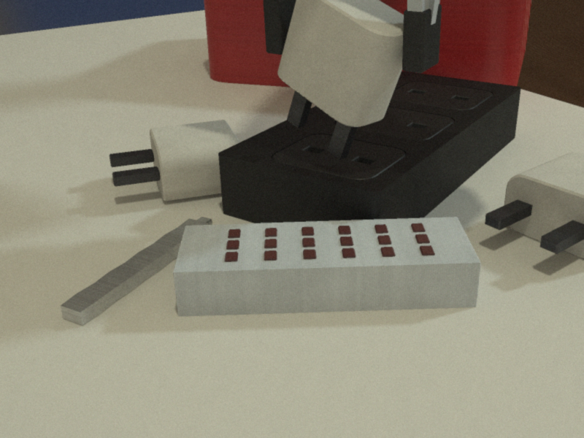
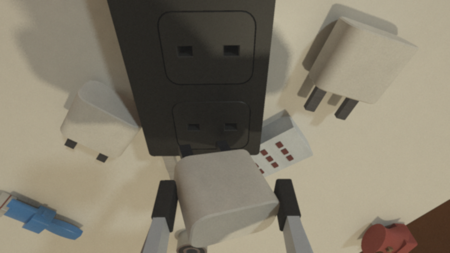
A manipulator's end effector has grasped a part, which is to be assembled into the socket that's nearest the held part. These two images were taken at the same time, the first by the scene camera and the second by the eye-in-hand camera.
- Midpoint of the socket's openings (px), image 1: (338, 154)
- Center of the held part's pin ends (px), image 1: (315, 139)
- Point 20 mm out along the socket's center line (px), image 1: (338, 103)
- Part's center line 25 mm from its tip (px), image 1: (334, 79)
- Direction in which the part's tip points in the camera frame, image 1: [-0.24, 0.76, 0.61]
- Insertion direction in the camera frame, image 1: [0.03, 0.89, 0.45]
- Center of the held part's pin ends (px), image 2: (202, 144)
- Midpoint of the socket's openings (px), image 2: (212, 127)
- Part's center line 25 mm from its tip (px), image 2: (216, 176)
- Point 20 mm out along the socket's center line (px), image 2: (210, 150)
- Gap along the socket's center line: 7.4 mm
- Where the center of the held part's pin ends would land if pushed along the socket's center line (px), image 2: (203, 136)
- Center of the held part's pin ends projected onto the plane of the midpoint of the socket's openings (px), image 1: (316, 157)
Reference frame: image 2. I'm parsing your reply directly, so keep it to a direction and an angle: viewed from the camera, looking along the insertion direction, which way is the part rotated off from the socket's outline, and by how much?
clockwise 10.2°
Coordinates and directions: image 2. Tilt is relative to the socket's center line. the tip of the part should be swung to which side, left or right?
right
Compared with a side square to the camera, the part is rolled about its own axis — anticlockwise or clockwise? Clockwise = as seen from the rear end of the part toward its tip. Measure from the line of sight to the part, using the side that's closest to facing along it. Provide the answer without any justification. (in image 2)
Clockwise
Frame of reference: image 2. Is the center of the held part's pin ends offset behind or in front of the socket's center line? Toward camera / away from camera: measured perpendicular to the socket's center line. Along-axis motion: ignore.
Behind
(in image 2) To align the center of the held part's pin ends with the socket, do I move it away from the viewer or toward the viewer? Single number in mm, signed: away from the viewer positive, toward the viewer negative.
-7.6
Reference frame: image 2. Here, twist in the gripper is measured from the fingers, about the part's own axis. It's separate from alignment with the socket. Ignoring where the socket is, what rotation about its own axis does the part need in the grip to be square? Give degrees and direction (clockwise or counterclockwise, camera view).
10.4° counterclockwise
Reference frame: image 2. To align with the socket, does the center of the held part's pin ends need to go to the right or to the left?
Right
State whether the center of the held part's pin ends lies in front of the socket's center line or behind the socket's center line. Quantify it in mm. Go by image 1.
3.0 mm in front
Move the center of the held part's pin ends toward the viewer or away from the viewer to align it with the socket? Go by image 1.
Away
